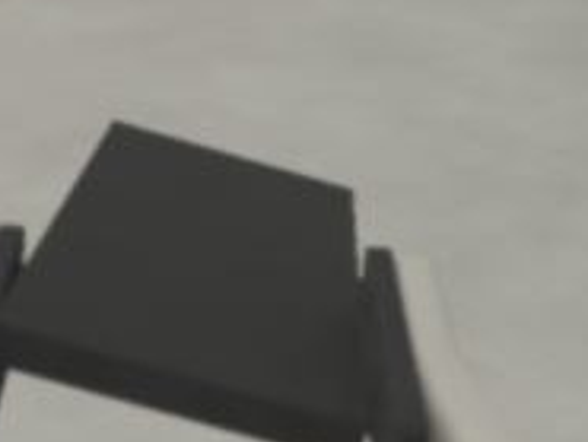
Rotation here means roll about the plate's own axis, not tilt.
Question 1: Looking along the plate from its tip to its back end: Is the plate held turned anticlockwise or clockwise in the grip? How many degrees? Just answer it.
Anticlockwise, 12 degrees

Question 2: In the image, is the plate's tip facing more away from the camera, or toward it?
Away
